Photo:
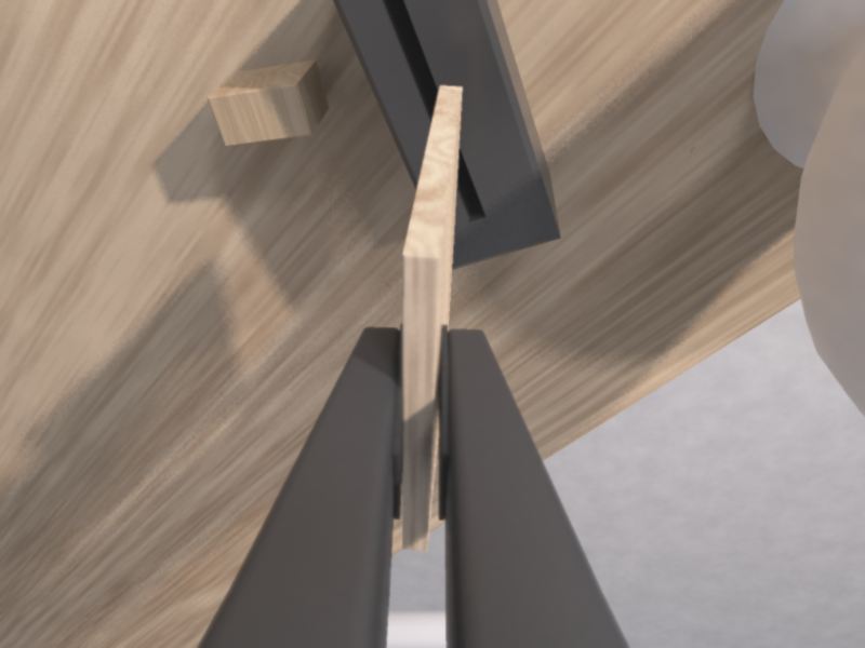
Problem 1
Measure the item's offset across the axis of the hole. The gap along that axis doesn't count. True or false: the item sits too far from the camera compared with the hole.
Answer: True

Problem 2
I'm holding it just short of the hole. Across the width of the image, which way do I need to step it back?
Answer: To the left.

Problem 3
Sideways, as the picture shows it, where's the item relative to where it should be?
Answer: Too far right

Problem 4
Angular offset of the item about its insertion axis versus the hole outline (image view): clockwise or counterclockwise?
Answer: clockwise
